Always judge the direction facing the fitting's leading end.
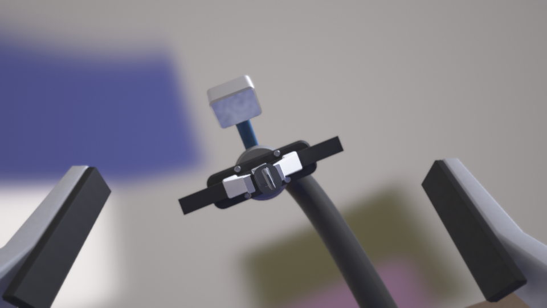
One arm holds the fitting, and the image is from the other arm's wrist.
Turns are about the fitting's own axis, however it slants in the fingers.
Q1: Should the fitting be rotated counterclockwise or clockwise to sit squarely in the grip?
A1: clockwise
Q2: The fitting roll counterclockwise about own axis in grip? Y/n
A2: yes
